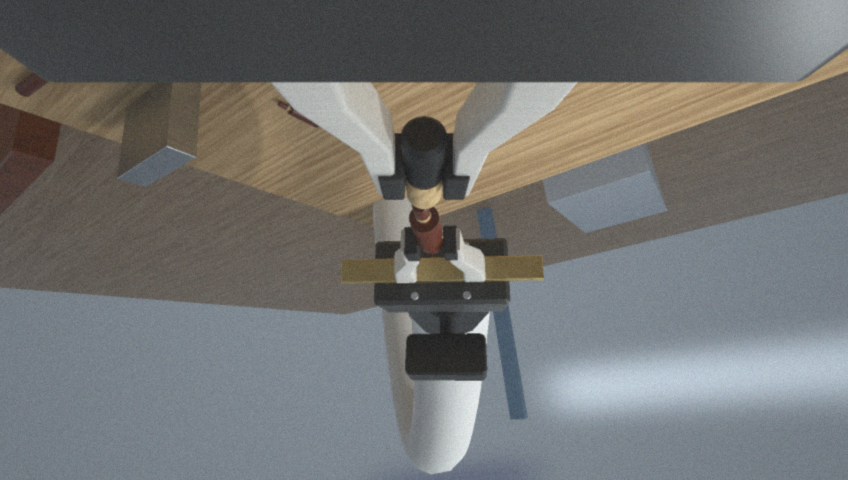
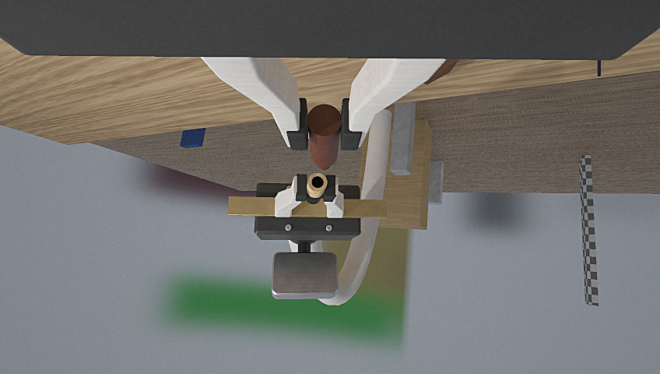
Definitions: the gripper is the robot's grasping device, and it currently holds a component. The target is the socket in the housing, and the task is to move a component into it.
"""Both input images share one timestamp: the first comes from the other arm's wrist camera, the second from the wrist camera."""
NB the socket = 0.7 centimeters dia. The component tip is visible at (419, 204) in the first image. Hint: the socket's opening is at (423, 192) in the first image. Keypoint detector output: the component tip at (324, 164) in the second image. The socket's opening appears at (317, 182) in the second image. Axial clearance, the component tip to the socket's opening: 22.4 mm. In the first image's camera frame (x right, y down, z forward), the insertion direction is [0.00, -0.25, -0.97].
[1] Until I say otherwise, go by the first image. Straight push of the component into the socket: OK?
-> No. Swing the component's rear end 6° left, pivoting on its tip. Move the component 1.6 mm right and 3.6 mm toward the camera. Then guide it straight in.
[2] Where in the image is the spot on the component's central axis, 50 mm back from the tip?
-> (430, 239)
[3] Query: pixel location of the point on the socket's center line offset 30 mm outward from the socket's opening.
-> (423, 219)
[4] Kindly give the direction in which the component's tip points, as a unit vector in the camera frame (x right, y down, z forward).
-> [-0.10, -0.27, -0.96]
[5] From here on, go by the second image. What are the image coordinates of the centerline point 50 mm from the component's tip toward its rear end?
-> (324, 125)
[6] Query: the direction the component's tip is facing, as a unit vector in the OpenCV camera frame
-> [-0.02, 0.24, 0.97]
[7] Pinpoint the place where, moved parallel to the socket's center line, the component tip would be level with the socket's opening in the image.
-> (320, 176)
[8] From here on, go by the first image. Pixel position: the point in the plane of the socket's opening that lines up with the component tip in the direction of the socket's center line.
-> (418, 182)
